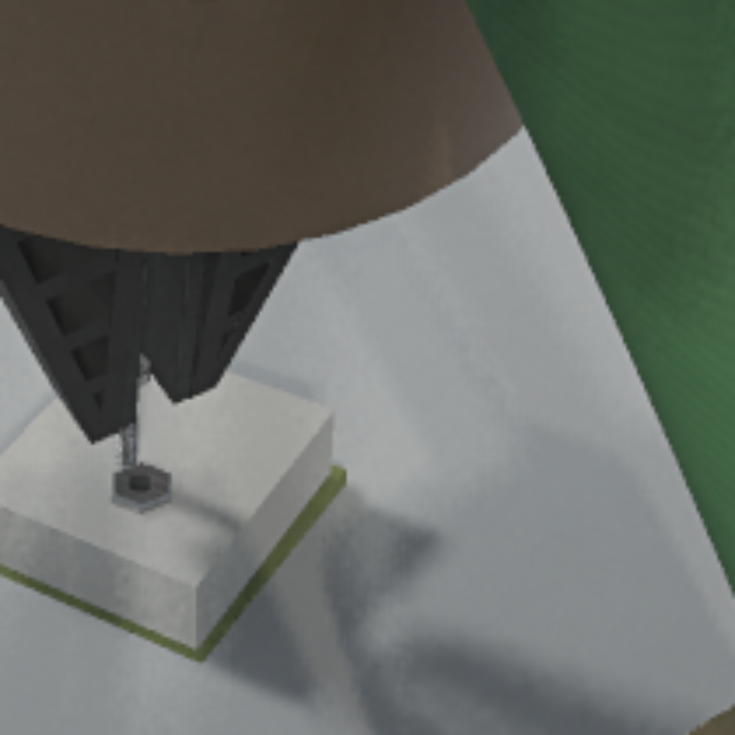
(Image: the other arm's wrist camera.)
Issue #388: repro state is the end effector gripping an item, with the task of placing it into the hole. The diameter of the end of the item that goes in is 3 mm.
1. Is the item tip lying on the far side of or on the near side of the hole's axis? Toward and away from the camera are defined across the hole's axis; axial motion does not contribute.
far side

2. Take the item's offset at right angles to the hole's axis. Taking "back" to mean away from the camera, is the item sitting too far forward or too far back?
too far back

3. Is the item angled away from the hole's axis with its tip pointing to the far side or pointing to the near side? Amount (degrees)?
Can't tell exactly from this view: somewhere between 15° to the near side and 14° to the far side. A closer look or another angle would help.

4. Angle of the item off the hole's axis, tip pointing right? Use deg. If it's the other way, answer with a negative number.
-4

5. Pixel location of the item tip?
(126, 461)

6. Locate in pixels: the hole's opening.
(140, 483)

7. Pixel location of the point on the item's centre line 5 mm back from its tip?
(126, 432)

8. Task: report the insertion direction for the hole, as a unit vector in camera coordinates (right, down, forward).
[0.05, 0.69, 0.72]

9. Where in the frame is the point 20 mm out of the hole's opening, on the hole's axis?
(135, 365)

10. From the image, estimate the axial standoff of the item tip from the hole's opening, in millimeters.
1.4

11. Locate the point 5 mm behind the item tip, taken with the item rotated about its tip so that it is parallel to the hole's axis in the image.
(124, 433)

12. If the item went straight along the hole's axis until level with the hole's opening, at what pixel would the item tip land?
(126, 469)
